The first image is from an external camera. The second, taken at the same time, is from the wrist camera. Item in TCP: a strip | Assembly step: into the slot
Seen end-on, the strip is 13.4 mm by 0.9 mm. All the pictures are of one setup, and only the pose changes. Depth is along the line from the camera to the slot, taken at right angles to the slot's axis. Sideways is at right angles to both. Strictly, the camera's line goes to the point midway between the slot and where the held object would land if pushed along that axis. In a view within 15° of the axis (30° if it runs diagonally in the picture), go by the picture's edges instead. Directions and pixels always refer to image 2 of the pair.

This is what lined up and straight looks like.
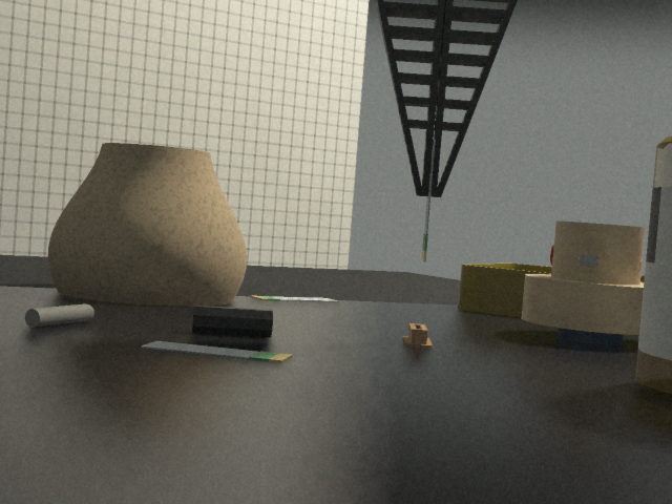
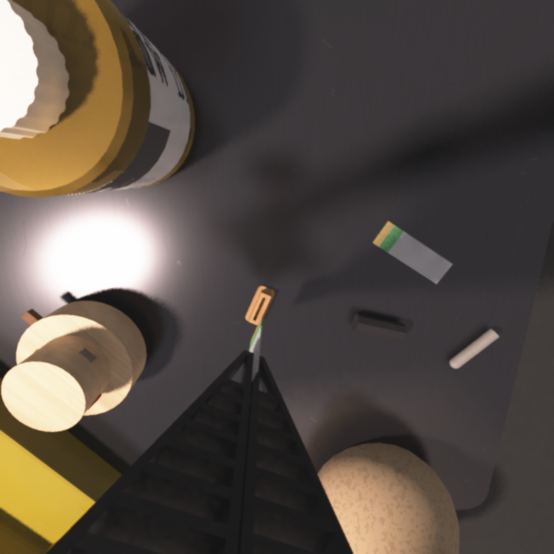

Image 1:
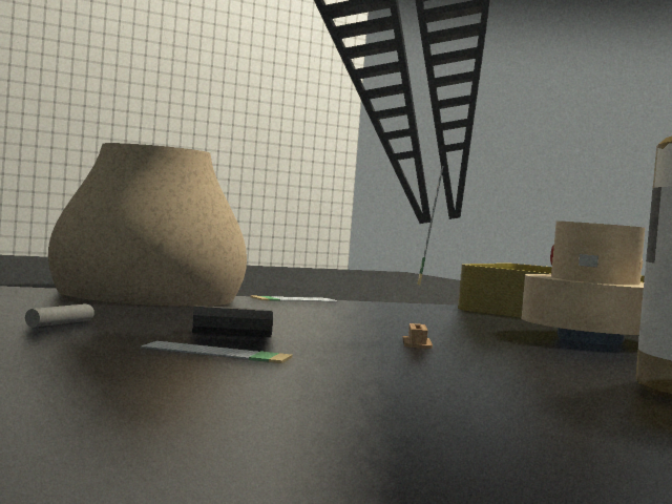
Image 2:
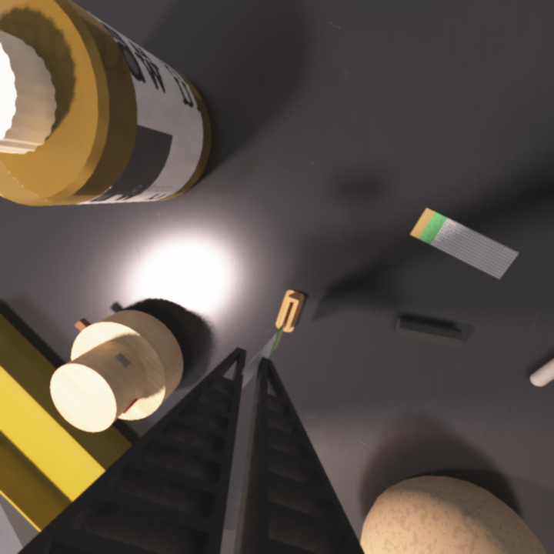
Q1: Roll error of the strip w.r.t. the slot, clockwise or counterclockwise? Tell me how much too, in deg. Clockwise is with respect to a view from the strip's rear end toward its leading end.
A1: 2 degrees clockwise
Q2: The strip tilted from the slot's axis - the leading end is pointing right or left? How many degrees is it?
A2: 6 degrees right
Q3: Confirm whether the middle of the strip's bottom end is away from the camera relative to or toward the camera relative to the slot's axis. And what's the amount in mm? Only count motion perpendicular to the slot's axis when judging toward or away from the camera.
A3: 4 mm away
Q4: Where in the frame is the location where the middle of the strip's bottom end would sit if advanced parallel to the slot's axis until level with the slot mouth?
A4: (286, 322)
